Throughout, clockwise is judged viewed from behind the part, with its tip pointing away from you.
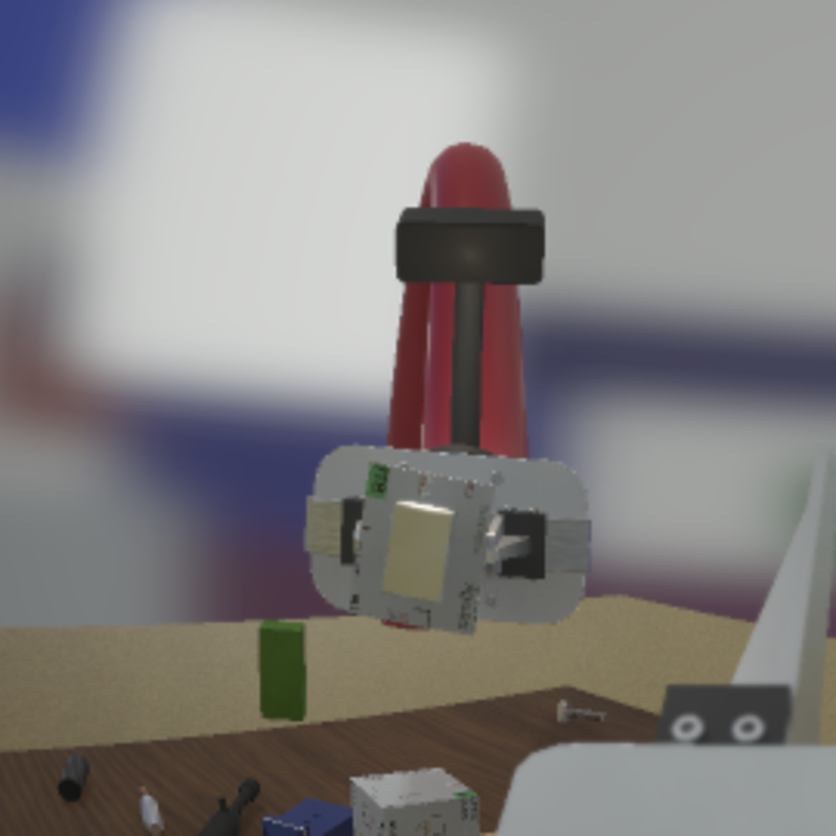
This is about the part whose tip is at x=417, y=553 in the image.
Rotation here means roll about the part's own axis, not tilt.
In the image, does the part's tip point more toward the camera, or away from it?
toward
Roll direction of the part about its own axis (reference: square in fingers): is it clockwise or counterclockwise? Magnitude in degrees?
counterclockwise, 6°
